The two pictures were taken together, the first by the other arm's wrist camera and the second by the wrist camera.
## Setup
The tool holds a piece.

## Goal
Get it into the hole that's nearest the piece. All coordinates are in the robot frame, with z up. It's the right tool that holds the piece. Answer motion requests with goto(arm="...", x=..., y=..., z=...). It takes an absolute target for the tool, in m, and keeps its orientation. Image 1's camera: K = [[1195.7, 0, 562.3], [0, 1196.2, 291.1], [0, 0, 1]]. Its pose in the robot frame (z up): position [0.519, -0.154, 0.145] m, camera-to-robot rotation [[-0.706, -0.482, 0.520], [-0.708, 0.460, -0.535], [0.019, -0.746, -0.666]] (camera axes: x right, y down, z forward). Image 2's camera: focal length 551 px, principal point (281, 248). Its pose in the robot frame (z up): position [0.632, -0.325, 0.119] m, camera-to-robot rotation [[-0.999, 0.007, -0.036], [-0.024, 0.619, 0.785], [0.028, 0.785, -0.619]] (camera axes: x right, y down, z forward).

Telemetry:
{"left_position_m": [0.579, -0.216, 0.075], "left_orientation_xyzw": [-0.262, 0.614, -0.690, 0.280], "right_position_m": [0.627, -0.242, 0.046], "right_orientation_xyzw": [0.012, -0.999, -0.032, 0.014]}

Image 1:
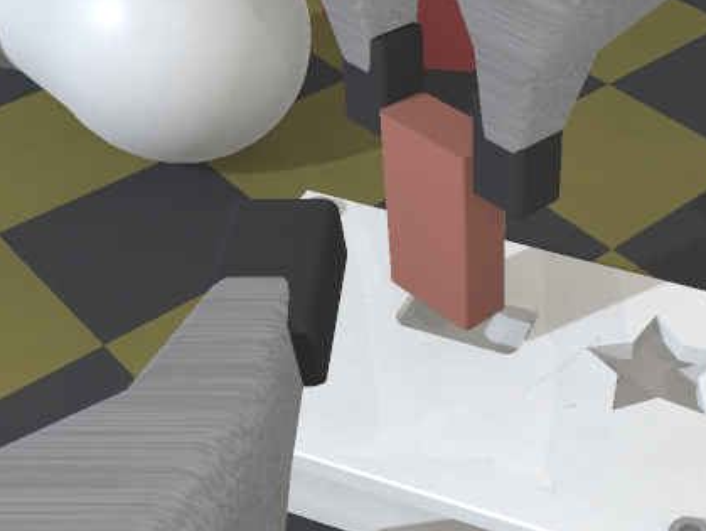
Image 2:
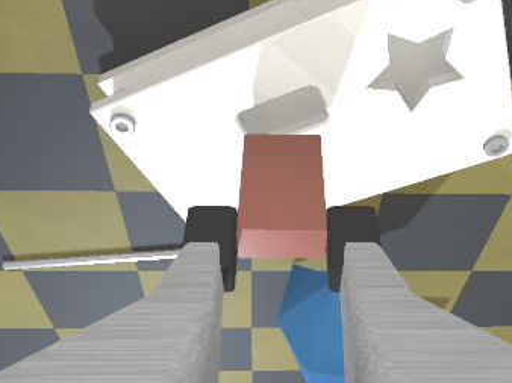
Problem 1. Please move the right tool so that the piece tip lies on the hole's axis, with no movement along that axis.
goto(arm="right", x=0.627, y=-0.246, z=0.046)
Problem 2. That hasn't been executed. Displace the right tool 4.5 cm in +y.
goto(arm="right", x=0.627, y=-0.197, z=0.046)
